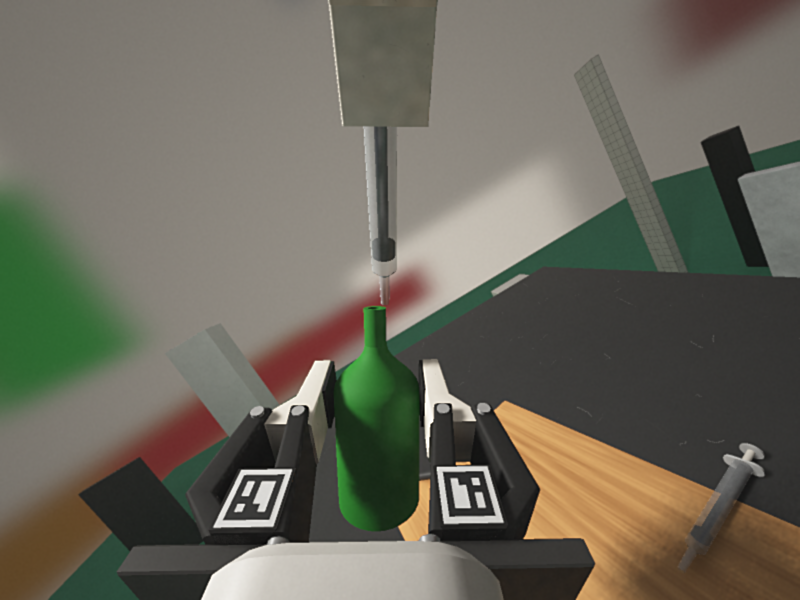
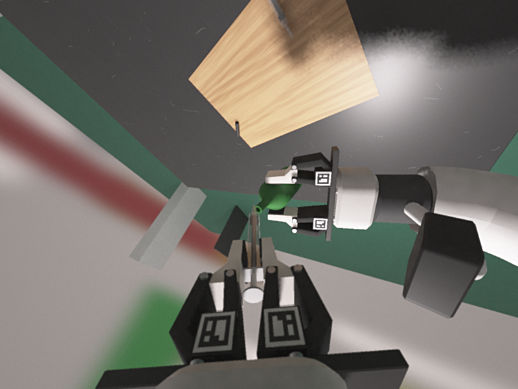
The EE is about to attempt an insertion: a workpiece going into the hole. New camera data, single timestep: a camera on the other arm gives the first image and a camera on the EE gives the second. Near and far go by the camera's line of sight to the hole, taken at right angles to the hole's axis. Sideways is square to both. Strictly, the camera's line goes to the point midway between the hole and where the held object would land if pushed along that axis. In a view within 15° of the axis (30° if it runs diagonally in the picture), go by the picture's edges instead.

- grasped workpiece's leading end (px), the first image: (385, 302)
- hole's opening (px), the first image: (374, 308)
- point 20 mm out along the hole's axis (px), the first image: (373, 263)
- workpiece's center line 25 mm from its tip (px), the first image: (383, 256)
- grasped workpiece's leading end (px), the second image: (254, 206)
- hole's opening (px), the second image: (257, 209)
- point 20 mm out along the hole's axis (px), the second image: (248, 219)
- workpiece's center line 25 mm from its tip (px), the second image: (254, 218)
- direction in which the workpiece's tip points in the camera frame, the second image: [-0.02, -0.42, 0.91]
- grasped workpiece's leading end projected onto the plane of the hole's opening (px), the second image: (255, 205)
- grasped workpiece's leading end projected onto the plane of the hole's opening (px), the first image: (385, 306)
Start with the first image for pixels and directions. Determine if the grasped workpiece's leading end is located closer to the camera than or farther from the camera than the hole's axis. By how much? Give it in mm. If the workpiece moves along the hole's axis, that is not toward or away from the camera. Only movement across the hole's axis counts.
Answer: 3 mm farther
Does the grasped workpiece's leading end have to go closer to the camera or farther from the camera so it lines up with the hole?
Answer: closer
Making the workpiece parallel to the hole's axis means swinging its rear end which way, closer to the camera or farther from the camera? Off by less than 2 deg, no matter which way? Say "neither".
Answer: farther
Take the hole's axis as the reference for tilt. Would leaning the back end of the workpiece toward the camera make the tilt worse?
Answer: Yes
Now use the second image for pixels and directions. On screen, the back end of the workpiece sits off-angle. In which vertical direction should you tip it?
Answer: Up
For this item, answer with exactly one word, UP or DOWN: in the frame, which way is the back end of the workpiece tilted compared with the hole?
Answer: DOWN
